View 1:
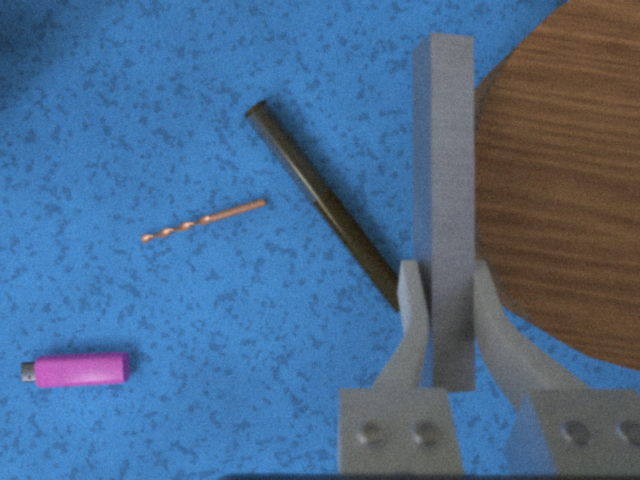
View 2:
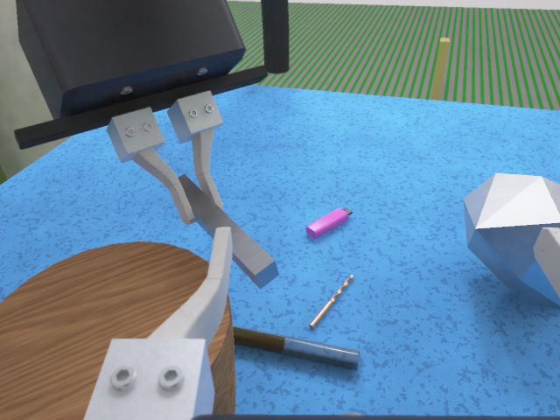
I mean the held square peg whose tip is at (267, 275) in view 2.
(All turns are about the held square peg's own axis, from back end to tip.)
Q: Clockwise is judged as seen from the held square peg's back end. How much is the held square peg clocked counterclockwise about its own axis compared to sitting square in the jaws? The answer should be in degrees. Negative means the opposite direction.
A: -14
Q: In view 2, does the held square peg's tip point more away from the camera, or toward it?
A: Toward
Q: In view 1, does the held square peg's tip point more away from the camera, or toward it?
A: Away
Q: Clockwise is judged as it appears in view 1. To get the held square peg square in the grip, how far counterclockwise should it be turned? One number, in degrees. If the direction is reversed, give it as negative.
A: 14
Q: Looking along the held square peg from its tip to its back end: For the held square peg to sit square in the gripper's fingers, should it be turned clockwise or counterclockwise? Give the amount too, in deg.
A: 14° clockwise
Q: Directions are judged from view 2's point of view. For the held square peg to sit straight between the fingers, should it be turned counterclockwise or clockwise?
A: Clockwise
